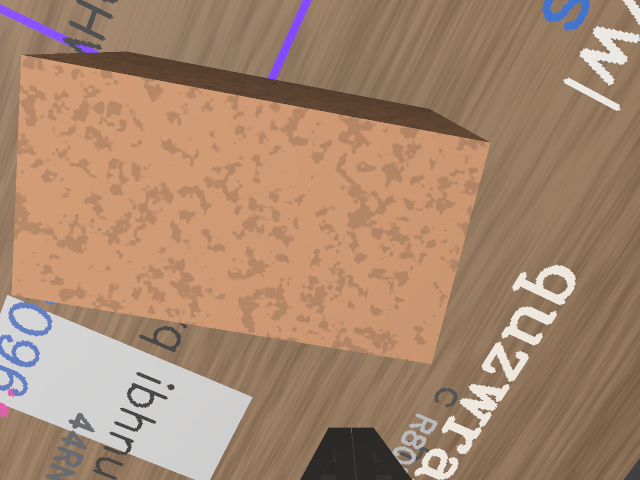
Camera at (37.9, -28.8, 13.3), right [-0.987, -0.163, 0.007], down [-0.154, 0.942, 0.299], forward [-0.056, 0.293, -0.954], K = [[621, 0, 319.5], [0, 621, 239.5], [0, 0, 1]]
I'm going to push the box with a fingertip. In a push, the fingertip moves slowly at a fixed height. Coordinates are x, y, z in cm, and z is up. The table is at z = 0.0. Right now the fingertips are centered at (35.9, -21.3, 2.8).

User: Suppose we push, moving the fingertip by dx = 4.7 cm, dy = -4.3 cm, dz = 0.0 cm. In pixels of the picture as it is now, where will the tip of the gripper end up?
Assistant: (130, 209)

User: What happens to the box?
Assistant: It slides, and turns clockwise by about 20° (seen from above).
